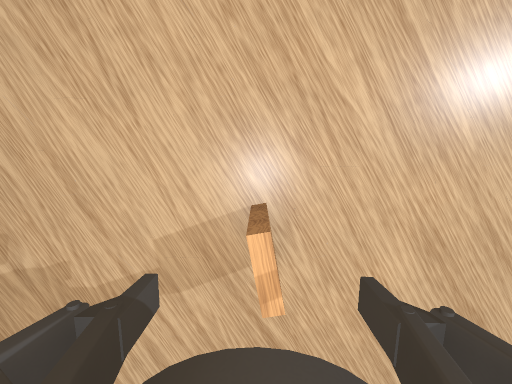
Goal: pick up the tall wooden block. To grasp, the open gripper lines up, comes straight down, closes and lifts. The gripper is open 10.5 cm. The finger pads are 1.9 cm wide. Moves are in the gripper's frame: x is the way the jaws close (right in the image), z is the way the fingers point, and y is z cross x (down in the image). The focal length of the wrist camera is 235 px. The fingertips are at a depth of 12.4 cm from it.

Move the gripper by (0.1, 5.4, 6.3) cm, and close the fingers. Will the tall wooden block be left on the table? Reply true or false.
true
